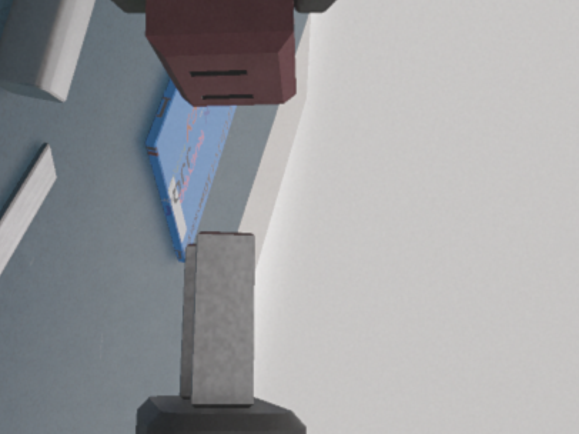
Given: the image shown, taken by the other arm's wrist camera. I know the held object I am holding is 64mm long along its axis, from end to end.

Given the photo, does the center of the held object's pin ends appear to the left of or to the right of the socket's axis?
left

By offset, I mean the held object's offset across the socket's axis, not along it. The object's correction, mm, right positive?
0.7 mm

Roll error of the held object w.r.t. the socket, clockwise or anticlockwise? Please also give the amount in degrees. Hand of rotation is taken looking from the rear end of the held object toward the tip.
clockwise, 13°

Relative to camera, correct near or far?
Far

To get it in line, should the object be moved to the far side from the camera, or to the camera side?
To the far side from the camera, 9.2 mm.

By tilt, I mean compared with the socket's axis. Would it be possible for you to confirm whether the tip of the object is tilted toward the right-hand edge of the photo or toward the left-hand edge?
It is tilted toward the right-hand edge.

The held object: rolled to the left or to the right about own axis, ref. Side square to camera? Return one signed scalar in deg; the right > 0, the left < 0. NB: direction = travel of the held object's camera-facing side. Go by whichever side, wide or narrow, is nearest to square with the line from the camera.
7

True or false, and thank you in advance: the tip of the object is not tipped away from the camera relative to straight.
False

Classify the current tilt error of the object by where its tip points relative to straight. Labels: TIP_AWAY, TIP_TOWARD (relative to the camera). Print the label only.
TIP_AWAY
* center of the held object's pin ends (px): (218, 238)
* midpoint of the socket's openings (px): (223, 85)
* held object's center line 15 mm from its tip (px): (214, 380)
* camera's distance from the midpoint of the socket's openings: 11.2 cm
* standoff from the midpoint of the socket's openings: 20.7 mm
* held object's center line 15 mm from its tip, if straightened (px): (218, 379)
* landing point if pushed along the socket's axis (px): (217, 67)
